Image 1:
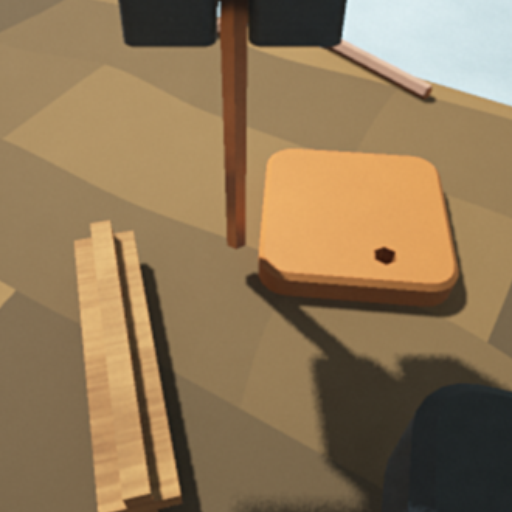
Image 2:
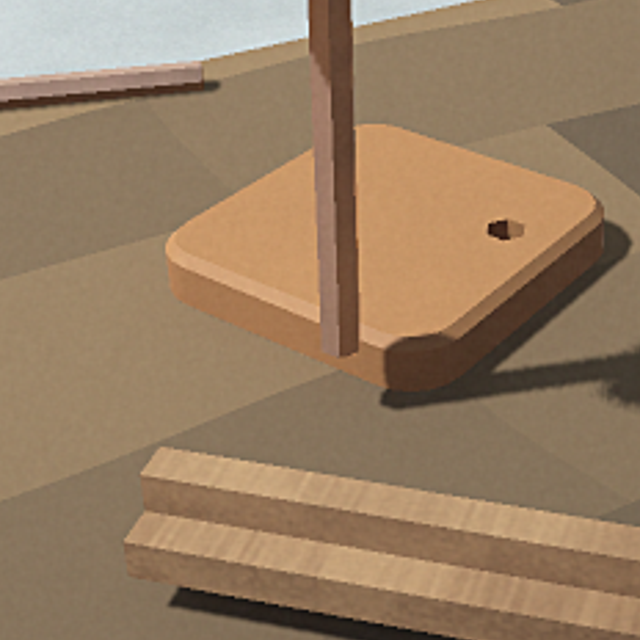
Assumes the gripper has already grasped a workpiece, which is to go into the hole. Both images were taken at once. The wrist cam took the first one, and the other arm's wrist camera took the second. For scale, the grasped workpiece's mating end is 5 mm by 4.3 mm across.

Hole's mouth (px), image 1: x=385, y=255
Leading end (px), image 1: x=236, y=242
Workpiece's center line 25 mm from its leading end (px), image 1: x=235, y=162
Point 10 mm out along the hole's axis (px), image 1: x=394, y=226
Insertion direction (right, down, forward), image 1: [0.00, 0.63, 0.77]
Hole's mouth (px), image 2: x=505, y=229
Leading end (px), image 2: x=341, y=347
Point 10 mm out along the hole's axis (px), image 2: x=505, y=164
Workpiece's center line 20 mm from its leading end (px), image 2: x=336, y=202
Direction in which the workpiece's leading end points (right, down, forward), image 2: [-0.05, 0.87, 0.49]
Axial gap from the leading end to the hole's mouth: 1 mm
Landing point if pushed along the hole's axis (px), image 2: x=341, y=357
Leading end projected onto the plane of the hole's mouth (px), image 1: x=236, y=246
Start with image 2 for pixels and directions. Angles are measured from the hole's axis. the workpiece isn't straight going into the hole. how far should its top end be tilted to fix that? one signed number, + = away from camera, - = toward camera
+2°
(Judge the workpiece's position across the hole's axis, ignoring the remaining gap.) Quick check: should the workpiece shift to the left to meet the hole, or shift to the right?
It should shift to the right.
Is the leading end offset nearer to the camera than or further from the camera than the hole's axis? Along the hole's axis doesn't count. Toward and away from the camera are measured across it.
Nearer
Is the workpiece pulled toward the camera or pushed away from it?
pulled
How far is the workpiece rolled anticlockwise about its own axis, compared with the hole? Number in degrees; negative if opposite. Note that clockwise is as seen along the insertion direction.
+6
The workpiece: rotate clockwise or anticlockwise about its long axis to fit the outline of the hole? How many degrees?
6 degrees clockwise
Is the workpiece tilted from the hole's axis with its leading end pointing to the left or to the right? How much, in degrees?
1 degree left
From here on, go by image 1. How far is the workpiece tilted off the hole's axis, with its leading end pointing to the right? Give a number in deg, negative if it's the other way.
0
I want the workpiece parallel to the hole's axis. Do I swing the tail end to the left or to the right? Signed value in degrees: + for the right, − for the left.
0
